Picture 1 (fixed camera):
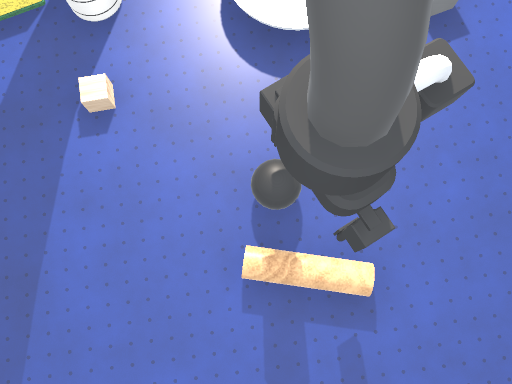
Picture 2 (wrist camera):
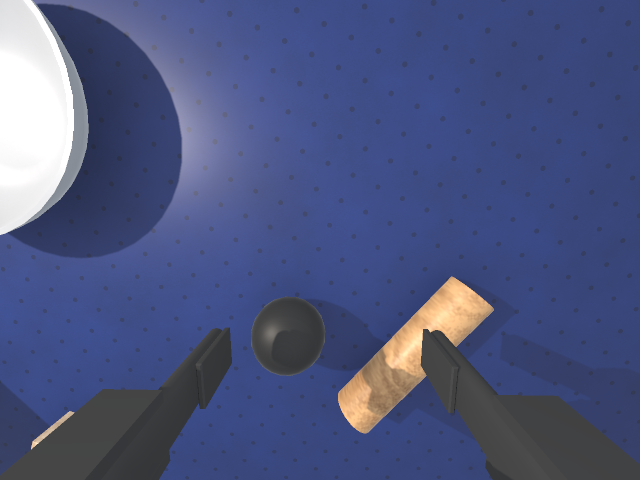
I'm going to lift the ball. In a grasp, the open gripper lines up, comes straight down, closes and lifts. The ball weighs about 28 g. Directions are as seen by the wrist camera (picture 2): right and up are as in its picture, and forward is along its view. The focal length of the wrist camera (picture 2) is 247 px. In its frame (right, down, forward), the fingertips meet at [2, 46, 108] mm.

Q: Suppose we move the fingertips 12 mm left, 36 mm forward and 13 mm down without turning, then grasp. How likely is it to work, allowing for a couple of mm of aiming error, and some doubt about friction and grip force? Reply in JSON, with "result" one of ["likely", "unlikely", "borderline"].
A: {"result": "borderline"}

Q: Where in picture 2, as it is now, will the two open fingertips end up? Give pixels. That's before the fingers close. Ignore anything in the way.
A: [232, 341] and [374, 342]

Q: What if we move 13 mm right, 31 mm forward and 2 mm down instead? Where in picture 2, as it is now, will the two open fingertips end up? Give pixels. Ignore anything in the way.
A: [274, 325] and [422, 326]

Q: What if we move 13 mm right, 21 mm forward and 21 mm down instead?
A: [271, 368] and [430, 370]

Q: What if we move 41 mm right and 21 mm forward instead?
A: [322, 327] and [482, 329]

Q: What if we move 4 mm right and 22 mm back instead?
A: [221, 371] and [459, 374]

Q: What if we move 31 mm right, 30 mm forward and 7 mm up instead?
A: [306, 310] and [456, 311]

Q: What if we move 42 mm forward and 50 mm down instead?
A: [255, 398] and [392, 400]

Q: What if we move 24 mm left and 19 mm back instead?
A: [146, 367] and [375, 369]

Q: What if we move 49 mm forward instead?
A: [258, 312] and [389, 313]
